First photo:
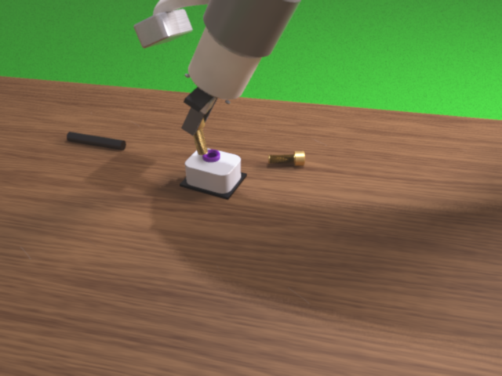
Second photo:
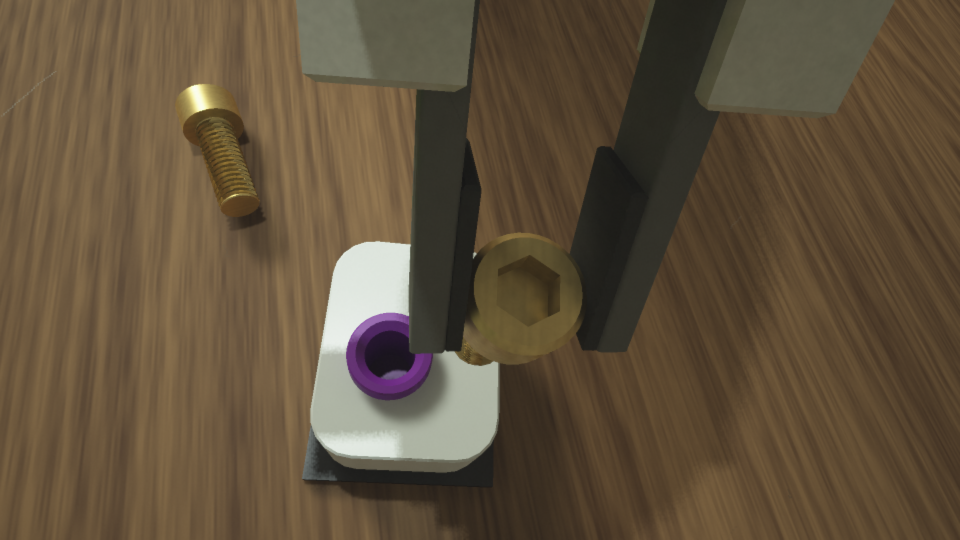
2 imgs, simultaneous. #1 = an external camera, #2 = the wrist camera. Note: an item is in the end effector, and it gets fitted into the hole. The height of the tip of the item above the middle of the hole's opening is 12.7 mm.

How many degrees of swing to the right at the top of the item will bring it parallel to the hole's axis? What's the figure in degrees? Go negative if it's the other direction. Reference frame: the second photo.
-3
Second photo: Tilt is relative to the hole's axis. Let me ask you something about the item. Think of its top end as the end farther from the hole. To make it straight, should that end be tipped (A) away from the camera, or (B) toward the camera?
A
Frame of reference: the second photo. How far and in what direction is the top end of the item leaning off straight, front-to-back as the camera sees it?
9° toward the camera
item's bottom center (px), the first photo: (202, 152)
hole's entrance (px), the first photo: (211, 153)
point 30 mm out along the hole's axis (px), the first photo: (209, 131)
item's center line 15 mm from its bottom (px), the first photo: (199, 140)
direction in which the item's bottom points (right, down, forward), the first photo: [0.15, 0.81, 0.56]
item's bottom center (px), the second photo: (477, 339)
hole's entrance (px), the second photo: (390, 352)
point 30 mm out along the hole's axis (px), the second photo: (390, 305)
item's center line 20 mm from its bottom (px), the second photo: (495, 322)
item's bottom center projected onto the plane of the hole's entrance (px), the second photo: (469, 356)
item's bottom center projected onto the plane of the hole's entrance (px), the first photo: (203, 162)
